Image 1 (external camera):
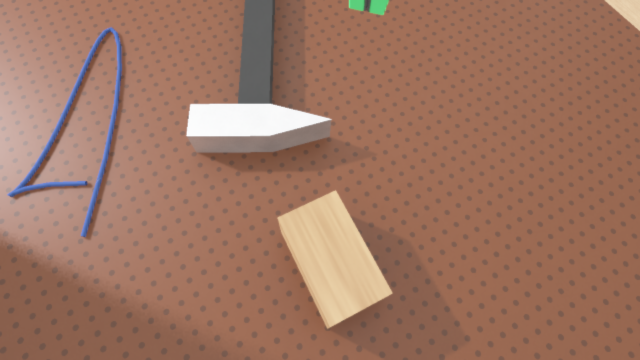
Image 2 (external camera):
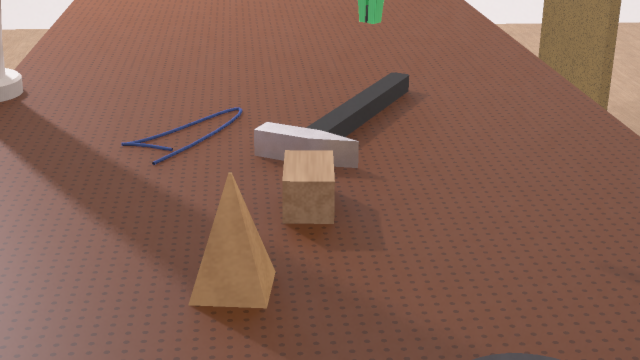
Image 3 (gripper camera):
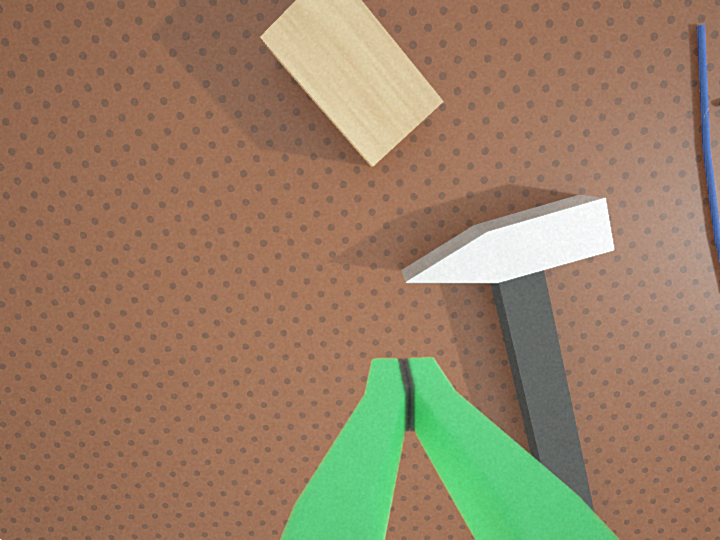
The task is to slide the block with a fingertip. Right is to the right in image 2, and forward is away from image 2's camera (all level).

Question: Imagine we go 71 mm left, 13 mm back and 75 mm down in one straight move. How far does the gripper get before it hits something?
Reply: All the way
